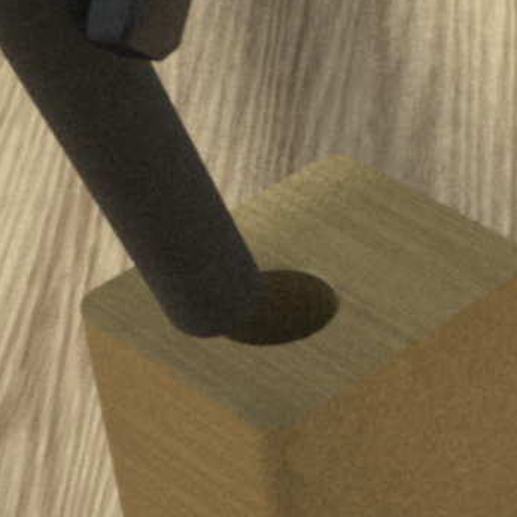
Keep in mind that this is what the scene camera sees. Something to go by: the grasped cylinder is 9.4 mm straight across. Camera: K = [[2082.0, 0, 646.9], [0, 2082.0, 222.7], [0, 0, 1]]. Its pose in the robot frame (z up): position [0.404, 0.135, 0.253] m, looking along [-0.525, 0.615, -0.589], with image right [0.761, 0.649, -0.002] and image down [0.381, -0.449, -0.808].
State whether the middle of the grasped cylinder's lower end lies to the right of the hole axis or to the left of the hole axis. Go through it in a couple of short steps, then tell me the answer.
Lower end at (217, 299), hole at (274, 303)
Gap along the axis ≈ 8.6 mm
Pushed straight in, it lands at (228, 370)
Its miss has a component of 55.1 px to the left
Scale that way ≈ 10.49 px/mm
Offset = 55.1 / 10.49 = 5.3 mm
Answer: left
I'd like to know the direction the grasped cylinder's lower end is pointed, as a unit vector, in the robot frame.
[-0.18, 0.36, -0.92]
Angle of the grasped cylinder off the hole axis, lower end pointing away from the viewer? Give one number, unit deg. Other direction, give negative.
+21
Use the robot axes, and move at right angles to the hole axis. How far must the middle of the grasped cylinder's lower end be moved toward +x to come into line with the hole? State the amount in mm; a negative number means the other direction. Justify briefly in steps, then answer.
Move to the right ≈ 5.3 mm, along [0.58, 0.81, 0.00]
Move away from the viewer ≈ 9.2 mm, along [-0.81, 0.58, 0.00]
x: 5.3 × 0.58 + 9.2 × -0.81 = -4.4 mm
Answer: -4.4
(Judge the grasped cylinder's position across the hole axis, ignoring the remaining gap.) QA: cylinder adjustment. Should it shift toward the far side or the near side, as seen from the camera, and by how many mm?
Far side, 9.2 mm
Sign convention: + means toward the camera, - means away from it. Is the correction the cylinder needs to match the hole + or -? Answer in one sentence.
The correction is -.
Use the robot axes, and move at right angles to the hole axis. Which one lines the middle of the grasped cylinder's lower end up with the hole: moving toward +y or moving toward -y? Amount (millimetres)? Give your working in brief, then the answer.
Move to the right ≈ 5.3 mm, along [0.58, 0.81, 0.00]
Move away from the viewer ≈ 9.2 mm, along [-0.81, 0.58, 0.00]
y: 5.3 × 0.81 + 9.2 × 0.58 = 9.6 mm
Answer: +y, 9.6 mm
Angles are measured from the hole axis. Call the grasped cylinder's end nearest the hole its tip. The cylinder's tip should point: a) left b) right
a
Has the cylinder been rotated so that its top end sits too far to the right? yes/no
no
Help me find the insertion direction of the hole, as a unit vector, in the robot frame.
[0.00, 0.00, -1.00]
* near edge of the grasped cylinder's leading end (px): (224, 330)
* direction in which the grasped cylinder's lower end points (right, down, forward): [0.10, 0.51, 0.85]
